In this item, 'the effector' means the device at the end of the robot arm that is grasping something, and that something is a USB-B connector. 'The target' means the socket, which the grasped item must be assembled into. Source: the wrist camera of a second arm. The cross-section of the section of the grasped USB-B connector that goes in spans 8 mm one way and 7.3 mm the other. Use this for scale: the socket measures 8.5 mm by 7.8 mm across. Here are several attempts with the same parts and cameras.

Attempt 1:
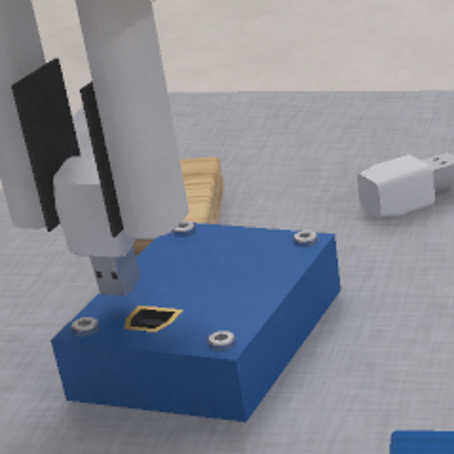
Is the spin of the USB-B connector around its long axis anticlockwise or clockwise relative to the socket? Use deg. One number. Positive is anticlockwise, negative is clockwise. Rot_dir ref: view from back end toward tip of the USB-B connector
6
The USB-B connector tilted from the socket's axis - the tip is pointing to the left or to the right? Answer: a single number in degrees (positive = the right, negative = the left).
2
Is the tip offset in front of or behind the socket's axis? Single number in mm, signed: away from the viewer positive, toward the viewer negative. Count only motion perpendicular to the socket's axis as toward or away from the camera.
8.3
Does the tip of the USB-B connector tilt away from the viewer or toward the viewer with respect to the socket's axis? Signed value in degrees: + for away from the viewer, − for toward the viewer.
8
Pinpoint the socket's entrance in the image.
(150, 319)
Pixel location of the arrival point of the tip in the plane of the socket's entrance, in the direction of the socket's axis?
(122, 306)

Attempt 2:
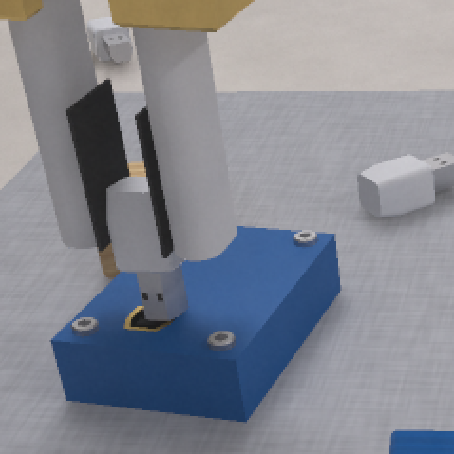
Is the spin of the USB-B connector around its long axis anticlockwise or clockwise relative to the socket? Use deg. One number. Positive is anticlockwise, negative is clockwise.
0
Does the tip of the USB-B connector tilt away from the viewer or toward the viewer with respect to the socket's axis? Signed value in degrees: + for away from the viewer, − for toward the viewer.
-6
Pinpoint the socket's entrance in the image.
(150, 319)
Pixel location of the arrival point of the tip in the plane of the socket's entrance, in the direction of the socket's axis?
(165, 317)

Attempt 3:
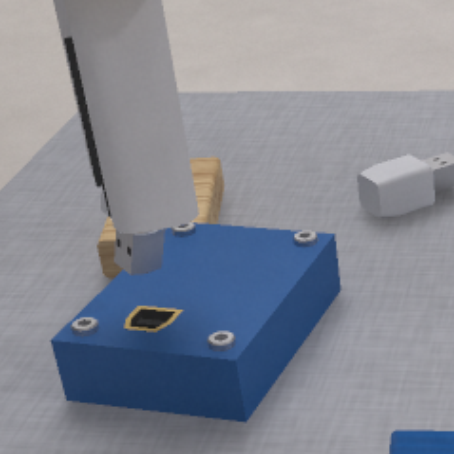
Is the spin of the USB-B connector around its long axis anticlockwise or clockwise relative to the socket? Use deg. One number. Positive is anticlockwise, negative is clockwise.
-25
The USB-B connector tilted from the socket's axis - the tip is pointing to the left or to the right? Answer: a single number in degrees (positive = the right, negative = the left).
-13
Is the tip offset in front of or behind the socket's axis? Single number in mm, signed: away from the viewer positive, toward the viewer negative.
2.5
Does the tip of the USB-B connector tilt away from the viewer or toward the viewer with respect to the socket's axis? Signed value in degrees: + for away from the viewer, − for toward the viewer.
9
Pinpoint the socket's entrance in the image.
(150, 319)
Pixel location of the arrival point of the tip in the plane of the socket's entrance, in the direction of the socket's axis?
(146, 314)

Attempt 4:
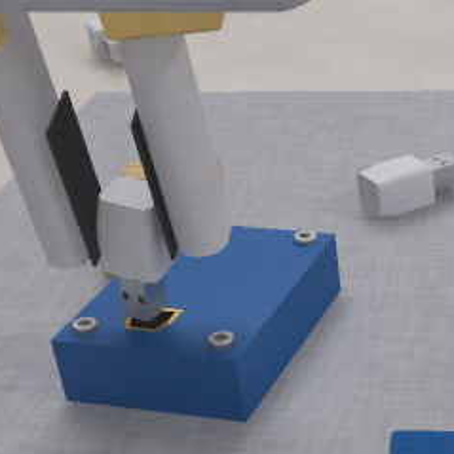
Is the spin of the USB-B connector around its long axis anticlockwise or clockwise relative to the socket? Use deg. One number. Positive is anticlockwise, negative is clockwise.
0
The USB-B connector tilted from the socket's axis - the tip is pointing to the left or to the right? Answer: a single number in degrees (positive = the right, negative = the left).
-6
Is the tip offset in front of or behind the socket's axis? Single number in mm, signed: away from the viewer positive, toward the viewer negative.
0.8
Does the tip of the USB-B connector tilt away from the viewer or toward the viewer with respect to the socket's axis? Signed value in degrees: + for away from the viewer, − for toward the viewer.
9
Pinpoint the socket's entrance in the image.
(150, 319)
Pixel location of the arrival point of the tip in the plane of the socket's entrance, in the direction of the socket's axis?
(144, 318)

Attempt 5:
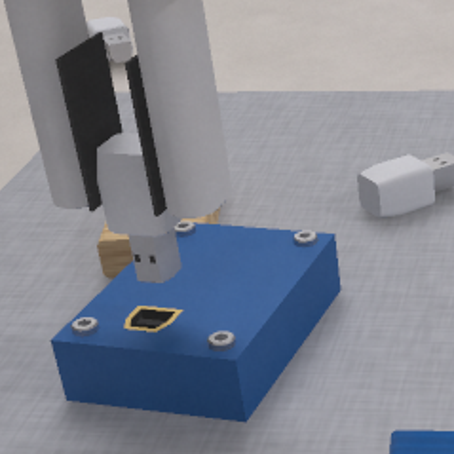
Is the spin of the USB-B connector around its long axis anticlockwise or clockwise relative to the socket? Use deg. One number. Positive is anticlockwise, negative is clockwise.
0
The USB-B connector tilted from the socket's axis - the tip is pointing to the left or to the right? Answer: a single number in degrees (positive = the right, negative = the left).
0
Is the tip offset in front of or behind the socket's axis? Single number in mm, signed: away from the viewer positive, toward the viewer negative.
-2.0
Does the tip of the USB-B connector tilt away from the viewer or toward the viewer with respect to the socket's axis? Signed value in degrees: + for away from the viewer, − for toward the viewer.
0
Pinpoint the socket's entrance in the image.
(150, 319)
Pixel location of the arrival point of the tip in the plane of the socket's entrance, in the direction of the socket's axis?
(166, 320)

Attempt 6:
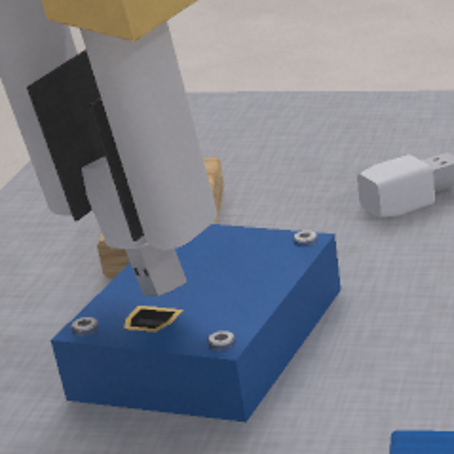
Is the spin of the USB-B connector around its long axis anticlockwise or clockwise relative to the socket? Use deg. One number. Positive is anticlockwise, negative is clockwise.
-24
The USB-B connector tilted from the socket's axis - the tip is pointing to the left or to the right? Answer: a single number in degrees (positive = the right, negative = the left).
10
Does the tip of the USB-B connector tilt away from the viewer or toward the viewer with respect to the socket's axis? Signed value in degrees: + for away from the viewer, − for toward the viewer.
-11
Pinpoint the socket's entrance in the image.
(150, 319)
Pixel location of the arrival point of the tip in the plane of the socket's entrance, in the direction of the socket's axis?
(169, 317)
